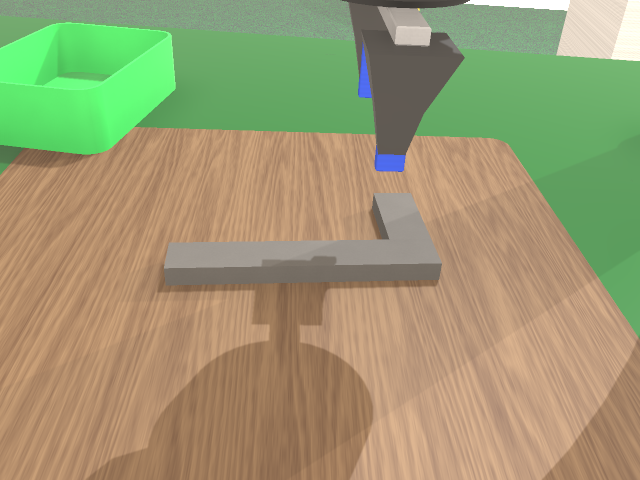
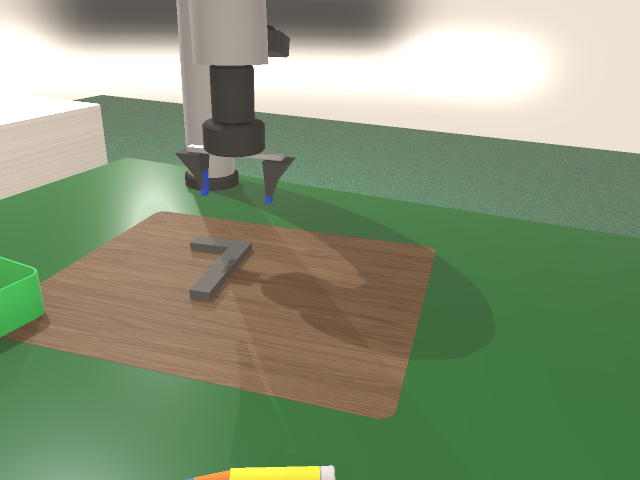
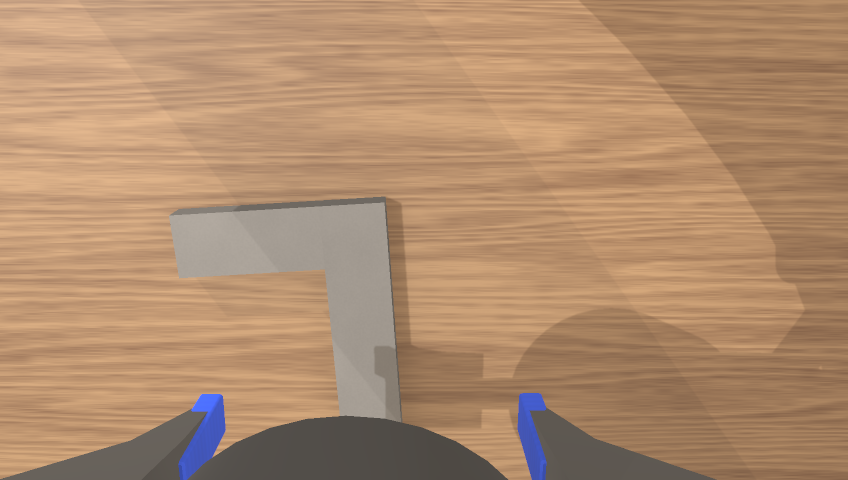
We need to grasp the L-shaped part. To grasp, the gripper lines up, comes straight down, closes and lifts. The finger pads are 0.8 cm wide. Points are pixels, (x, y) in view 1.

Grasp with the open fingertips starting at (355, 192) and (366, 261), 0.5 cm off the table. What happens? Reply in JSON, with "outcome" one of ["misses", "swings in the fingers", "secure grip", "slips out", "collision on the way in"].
{"outcome": "collision on the way in"}
